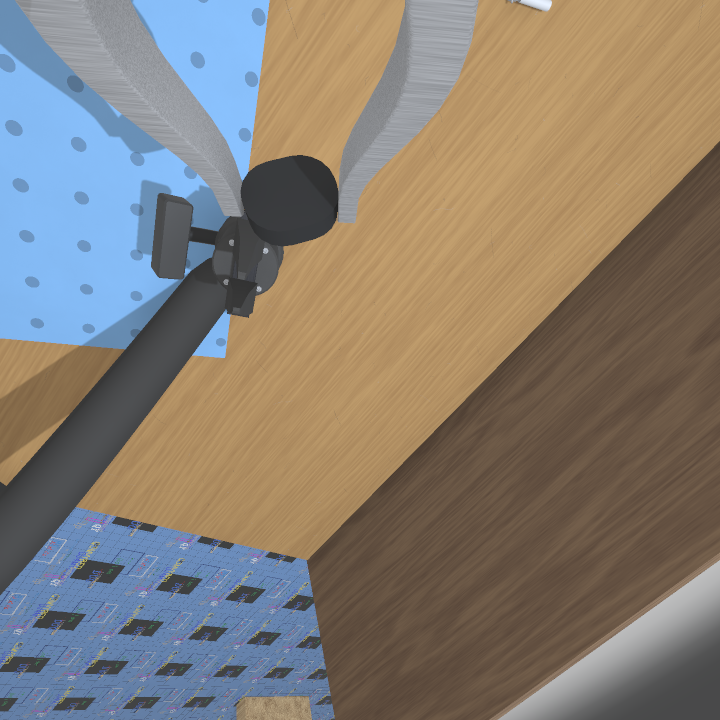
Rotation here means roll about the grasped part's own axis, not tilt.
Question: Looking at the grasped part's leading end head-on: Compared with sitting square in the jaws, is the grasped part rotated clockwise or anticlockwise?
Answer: clockwise

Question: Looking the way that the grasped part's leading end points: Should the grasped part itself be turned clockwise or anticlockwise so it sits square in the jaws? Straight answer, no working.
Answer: clockwise

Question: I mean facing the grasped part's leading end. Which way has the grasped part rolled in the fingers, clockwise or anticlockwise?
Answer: clockwise

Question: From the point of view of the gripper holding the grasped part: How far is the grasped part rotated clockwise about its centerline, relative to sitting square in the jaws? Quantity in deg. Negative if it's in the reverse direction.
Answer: -20

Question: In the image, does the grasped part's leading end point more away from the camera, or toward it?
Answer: away
